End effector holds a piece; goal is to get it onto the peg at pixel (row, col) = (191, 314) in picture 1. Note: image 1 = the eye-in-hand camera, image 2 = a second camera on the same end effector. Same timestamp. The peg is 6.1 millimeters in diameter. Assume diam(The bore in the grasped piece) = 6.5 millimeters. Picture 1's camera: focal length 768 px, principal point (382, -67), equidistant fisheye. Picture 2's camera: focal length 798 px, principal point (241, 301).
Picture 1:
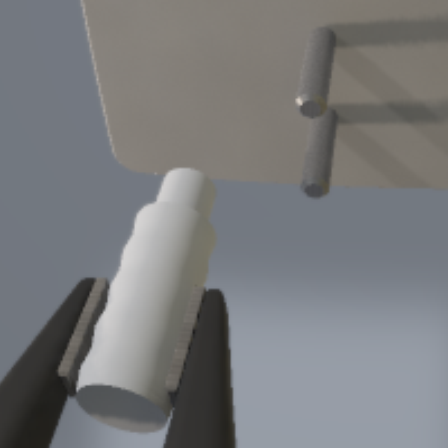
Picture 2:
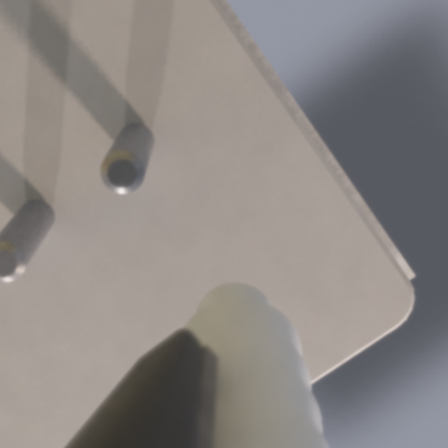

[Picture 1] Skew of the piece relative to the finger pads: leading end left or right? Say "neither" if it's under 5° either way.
neither
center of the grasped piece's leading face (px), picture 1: (190, 187)
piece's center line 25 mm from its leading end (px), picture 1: (162, 274)
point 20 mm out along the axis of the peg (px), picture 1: (304, 261)
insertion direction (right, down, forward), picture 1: [0.02, -0.41, 0.91]
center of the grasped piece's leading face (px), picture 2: (234, 318)
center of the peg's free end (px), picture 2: (121, 173)
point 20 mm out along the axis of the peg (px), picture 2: (105, 210)
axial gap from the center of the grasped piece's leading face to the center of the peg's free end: 1.3 mm
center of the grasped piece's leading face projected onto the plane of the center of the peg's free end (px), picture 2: (234, 315)
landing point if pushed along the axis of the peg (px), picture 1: (191, 182)
